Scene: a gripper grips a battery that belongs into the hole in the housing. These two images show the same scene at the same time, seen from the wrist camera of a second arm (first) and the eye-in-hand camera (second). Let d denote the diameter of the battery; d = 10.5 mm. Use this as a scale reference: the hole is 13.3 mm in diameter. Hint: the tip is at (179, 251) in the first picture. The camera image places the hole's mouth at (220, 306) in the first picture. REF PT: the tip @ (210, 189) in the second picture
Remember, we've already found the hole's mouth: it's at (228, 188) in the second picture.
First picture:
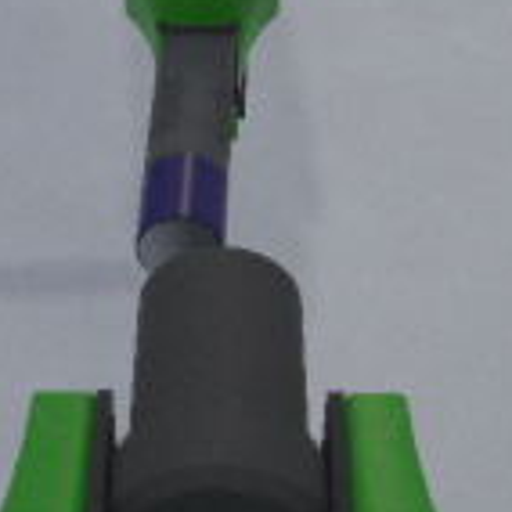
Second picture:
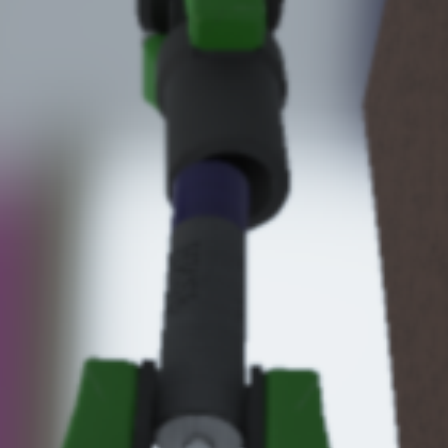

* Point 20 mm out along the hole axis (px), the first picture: (221, 198)
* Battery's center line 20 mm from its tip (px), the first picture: (188, 142)
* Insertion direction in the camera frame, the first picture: [-0.01, 0.68, -0.73]
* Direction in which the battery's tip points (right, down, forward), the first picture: [-0.04, 0.73, -0.69]
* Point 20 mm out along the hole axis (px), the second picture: (234, 282)
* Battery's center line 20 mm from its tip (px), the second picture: (205, 291)
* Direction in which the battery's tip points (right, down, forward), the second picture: [0.02, -0.70, 0.72]
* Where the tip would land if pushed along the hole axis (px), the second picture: (209, 162)
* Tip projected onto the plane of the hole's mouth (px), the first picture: (178, 286)
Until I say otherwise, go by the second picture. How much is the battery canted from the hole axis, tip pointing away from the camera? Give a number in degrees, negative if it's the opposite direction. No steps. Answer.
-1
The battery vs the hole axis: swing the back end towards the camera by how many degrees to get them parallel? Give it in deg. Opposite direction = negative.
1
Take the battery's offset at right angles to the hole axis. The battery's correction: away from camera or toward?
Away from the camera.
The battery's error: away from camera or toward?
Toward the camera.
